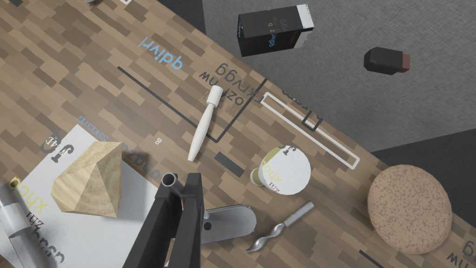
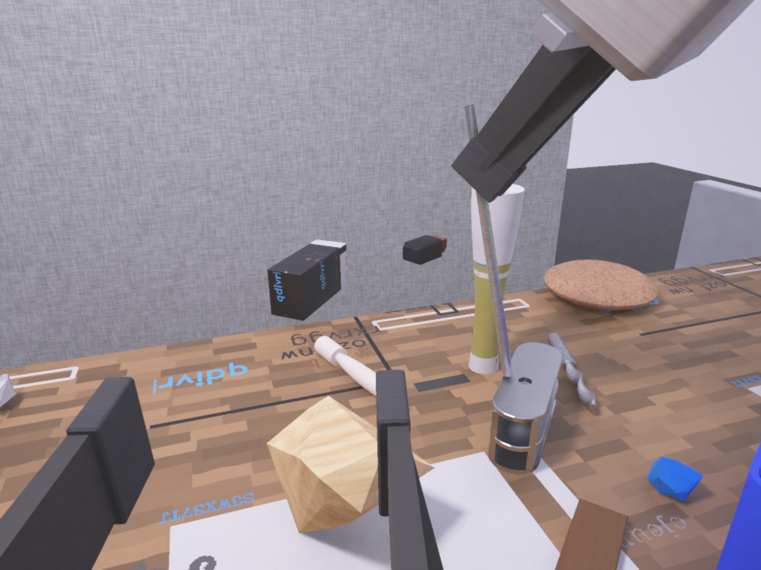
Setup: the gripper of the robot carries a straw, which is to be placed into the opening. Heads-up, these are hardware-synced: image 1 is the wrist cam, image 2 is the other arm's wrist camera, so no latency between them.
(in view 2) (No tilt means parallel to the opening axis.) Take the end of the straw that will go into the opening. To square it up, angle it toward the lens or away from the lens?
Away from the lens

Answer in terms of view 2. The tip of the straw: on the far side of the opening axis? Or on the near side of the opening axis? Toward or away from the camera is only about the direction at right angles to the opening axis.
far side

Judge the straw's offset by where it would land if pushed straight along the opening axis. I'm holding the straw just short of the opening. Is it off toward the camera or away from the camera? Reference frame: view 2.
It's off away from the camera.

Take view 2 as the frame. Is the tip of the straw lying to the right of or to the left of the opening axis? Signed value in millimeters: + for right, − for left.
-8.7

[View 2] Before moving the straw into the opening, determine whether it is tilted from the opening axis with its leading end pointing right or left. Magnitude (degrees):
right, 12°

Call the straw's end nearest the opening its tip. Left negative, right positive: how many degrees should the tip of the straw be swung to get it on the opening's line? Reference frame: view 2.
-12°
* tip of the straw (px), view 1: (206, 216)
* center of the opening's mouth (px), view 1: (207, 226)
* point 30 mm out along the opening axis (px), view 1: (204, 232)
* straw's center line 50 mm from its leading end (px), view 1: (198, 208)
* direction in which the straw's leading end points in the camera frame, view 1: [-0.01, 0.41, 0.91]
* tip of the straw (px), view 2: (508, 374)
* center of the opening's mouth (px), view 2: (525, 381)
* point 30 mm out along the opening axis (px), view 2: (531, 328)
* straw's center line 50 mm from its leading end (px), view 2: (494, 283)
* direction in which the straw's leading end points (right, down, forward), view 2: [0.20, 0.93, 0.30]
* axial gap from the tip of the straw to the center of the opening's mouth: 1.3 mm
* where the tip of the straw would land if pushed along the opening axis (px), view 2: (507, 376)
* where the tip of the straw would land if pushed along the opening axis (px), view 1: (206, 215)
